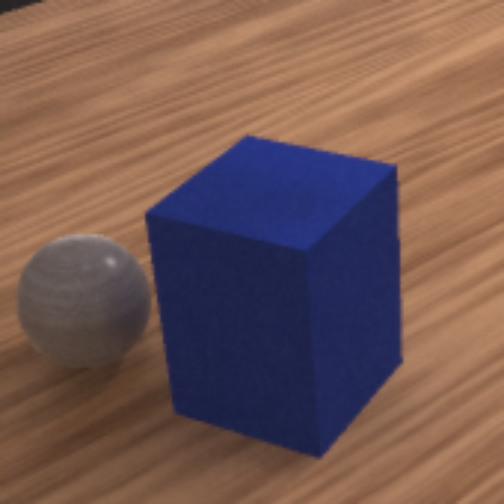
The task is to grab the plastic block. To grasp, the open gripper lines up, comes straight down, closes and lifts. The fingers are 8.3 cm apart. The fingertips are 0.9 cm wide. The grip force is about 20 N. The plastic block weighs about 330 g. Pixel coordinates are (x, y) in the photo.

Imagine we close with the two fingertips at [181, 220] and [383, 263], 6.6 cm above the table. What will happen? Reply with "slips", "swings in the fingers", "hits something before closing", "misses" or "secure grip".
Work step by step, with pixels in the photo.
Way in: clear.
The fingers overlap it by 2.1 cm from their tips.
Width at the pads: 6.3 cm
Once gripped, the pads press on it head-on.
Weight: about 330 g
Center of mass: [282, 292], 0.1 cm horizontally from the middle of where it's gripped
The pads can hold that.
Answer: secure grip
